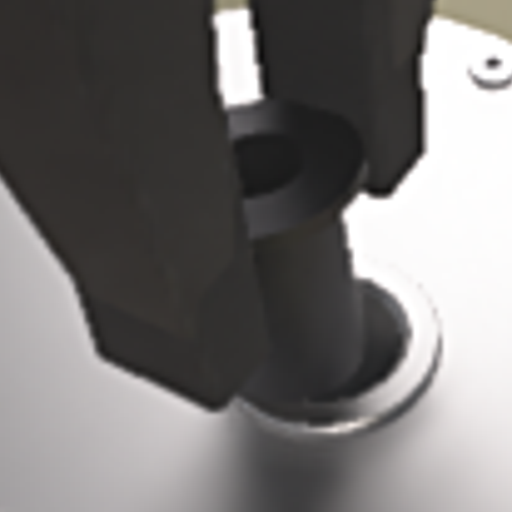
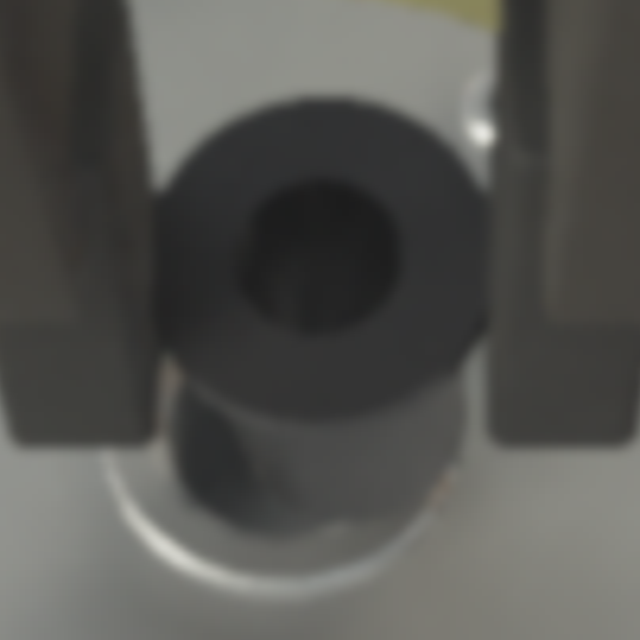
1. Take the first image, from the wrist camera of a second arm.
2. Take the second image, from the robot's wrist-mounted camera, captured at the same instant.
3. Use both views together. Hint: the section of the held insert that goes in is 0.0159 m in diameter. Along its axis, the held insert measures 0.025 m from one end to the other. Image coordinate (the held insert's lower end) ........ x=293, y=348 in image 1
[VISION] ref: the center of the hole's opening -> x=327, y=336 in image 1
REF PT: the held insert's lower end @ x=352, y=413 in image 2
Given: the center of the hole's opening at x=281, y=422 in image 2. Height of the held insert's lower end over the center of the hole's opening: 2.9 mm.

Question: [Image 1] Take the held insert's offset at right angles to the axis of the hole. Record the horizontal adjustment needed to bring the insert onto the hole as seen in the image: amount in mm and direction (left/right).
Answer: 4 mm right

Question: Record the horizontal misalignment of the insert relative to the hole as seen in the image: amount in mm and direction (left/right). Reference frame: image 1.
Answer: 4 mm left

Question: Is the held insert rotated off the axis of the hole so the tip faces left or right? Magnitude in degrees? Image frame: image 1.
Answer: Right, 2°

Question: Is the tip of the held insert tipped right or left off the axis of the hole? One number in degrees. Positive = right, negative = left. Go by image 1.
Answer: +2

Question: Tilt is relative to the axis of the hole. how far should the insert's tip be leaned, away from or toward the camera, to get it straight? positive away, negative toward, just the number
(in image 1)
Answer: +7°

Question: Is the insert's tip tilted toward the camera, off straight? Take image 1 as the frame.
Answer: Yes.

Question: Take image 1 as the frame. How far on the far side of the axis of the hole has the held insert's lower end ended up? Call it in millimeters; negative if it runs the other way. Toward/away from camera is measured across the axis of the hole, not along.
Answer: -3

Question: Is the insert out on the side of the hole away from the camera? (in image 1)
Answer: No
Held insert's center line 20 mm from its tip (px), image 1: x=261, y=203
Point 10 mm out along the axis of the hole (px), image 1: x=318, y=276
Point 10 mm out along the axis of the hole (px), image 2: x=276, y=350
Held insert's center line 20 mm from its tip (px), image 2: x=326, y=289
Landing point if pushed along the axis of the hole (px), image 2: x=353, y=433
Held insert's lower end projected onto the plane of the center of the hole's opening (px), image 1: x=296, y=365

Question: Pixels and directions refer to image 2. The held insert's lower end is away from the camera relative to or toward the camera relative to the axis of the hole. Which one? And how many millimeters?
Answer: Toward, 1 mm

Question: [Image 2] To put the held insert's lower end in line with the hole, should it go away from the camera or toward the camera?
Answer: Away
